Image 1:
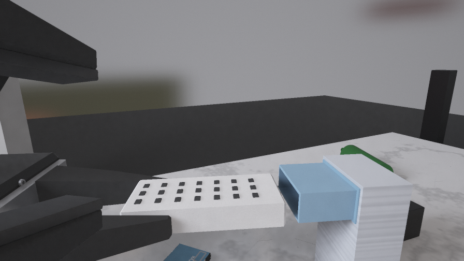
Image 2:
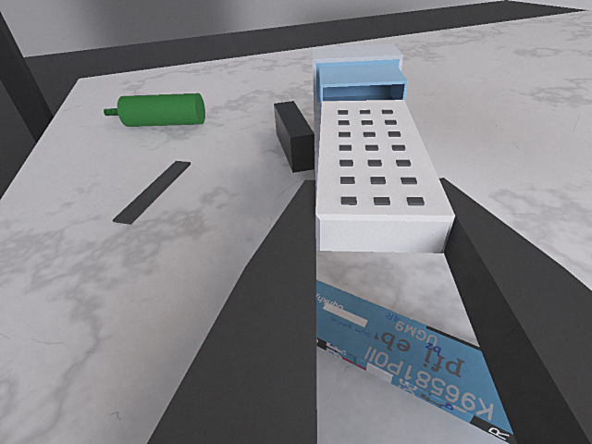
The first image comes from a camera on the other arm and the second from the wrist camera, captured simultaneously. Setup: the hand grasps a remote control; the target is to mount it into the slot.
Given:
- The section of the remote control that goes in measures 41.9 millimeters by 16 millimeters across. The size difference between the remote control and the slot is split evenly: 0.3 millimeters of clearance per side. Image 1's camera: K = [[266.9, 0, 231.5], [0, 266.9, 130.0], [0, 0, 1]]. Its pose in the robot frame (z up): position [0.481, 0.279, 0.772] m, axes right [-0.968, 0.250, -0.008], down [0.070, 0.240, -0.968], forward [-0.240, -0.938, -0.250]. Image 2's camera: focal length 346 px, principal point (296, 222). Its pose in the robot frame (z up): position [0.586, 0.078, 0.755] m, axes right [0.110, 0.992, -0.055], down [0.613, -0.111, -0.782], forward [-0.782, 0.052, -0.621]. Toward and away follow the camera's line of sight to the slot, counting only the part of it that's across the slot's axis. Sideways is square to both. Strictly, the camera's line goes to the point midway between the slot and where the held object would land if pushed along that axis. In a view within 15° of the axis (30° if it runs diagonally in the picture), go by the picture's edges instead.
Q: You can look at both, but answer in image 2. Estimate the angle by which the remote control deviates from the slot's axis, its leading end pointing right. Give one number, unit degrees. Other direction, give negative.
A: 2
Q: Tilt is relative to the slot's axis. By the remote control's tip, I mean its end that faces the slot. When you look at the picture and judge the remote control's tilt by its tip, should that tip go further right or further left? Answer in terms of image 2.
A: The tip should go further left.
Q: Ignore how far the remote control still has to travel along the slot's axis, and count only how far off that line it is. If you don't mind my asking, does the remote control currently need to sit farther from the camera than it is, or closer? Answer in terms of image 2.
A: closer
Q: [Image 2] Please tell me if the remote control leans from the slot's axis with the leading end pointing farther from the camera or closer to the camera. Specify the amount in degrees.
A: 0 deg
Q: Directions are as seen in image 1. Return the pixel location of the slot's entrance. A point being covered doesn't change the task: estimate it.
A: (287, 190)
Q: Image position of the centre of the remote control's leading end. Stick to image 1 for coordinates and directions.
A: (278, 197)
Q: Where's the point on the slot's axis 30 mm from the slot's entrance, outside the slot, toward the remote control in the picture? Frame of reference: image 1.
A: (242, 193)
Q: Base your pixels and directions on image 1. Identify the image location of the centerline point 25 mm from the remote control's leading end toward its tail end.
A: (241, 199)
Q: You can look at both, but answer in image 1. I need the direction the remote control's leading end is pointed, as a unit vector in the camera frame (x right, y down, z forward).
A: [1.00, -0.04, 0.05]
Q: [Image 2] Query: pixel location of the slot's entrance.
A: (362, 101)
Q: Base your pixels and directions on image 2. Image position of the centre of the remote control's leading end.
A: (361, 114)
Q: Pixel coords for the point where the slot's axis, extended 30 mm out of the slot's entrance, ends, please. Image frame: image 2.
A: (369, 123)
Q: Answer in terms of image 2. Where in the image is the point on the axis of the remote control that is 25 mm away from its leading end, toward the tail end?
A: (364, 135)
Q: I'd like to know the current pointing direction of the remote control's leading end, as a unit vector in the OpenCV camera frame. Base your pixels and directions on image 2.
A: [0.08, -0.64, 0.77]
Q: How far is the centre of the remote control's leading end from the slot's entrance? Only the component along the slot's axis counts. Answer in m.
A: 0.0059 m
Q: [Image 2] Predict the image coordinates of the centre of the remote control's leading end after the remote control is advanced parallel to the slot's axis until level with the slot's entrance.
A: (360, 110)
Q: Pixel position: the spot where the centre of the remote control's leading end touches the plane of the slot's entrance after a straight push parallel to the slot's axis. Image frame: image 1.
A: (286, 196)
